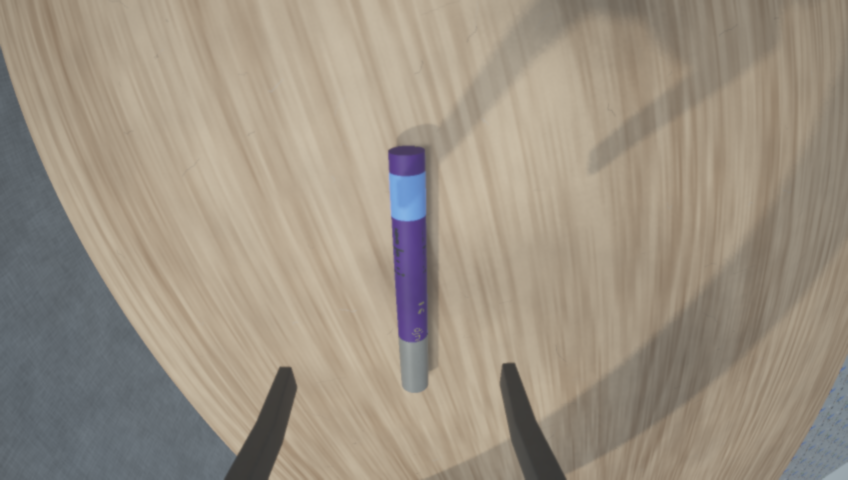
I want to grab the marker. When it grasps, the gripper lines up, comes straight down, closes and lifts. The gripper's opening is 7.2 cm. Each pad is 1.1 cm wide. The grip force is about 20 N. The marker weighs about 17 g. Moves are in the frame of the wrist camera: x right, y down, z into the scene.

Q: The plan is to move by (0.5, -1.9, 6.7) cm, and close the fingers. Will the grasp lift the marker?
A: No.

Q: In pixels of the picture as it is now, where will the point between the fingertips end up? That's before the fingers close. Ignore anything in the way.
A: (414, 297)

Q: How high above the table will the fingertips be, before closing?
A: 1.5 cm
